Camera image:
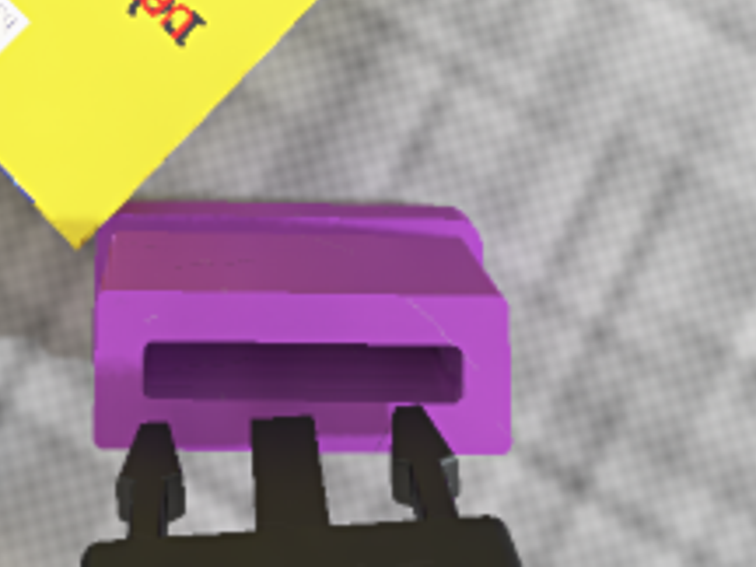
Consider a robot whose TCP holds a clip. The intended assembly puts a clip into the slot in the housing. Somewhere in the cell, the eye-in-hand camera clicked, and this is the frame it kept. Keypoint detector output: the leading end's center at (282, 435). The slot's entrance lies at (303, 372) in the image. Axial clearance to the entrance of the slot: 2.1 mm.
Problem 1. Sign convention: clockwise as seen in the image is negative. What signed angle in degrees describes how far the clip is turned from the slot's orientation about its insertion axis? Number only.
5

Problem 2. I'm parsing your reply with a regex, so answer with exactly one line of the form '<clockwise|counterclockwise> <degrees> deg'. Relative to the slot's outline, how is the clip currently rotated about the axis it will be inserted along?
counterclockwise 5 deg

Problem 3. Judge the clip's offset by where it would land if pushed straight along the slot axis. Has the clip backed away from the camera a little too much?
Yes

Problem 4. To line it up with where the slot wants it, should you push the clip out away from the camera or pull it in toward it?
Pull in

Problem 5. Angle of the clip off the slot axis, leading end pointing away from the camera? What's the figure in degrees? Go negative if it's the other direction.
-6

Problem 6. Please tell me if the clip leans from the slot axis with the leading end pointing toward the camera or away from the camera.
toward
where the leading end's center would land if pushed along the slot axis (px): (280, 424)
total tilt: 6°
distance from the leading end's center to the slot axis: 6 mm
